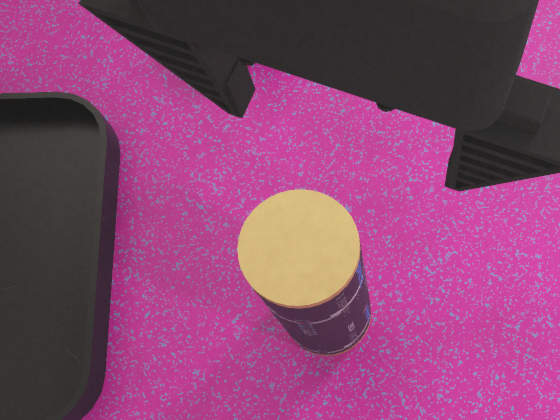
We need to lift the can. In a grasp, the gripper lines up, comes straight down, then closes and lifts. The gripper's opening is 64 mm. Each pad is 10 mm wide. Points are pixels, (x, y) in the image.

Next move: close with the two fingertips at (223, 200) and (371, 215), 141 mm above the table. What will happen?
The fingers miss it, and close on air.
